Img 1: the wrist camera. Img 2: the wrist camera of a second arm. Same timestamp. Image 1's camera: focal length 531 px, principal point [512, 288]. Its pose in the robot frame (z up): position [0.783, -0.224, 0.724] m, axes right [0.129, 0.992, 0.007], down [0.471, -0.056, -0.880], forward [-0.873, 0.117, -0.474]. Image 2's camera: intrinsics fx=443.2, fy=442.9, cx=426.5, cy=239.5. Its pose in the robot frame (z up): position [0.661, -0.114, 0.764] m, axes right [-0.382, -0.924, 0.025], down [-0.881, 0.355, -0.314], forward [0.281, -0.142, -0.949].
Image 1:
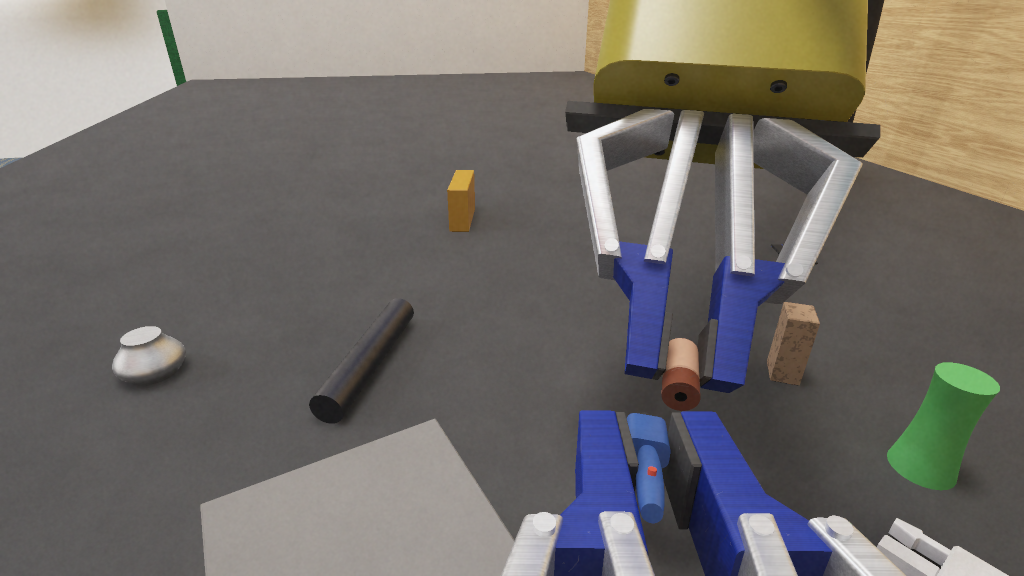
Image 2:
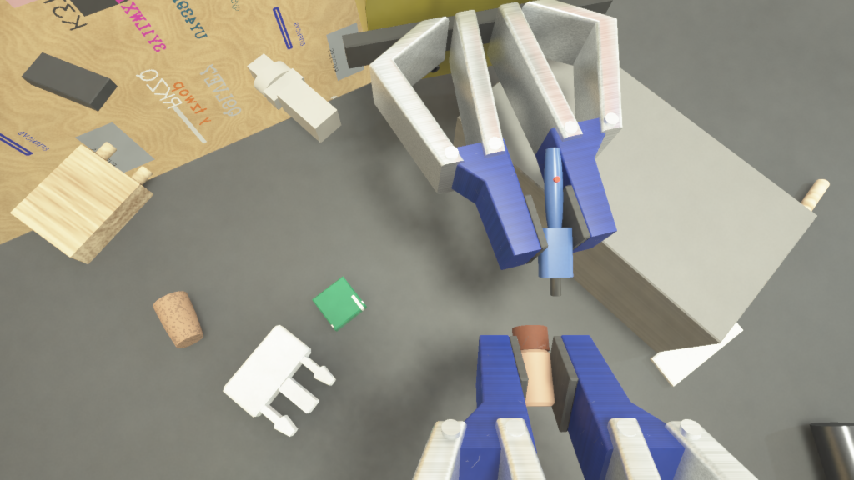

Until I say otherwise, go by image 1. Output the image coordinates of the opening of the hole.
[680, 396]
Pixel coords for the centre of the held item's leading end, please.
[644, 417]
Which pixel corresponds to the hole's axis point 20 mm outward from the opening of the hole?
[680, 445]
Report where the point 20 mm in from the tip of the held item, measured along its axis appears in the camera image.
[647, 448]
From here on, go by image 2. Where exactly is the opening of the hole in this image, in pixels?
[529, 328]
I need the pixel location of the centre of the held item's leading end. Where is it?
[556, 295]
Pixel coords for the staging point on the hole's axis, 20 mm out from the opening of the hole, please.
[524, 269]
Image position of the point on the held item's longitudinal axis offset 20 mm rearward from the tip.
[554, 236]
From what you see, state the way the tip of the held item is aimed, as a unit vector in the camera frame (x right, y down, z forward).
[0.02, 1.00, 0.01]
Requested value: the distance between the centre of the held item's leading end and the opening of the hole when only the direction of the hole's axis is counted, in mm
11
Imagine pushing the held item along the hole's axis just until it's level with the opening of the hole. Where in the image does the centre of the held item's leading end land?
[559, 328]
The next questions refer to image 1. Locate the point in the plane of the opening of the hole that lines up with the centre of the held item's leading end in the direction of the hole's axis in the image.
[646, 392]
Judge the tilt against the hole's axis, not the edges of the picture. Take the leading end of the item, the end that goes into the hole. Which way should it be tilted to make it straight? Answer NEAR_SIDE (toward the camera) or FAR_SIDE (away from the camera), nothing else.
NEAR_SIDE
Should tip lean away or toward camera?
toward
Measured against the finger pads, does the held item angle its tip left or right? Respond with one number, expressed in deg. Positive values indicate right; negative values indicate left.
11
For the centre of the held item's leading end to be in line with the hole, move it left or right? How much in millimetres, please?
10 mm right
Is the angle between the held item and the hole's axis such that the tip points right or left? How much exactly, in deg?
4° left
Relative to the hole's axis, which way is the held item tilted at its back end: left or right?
Right
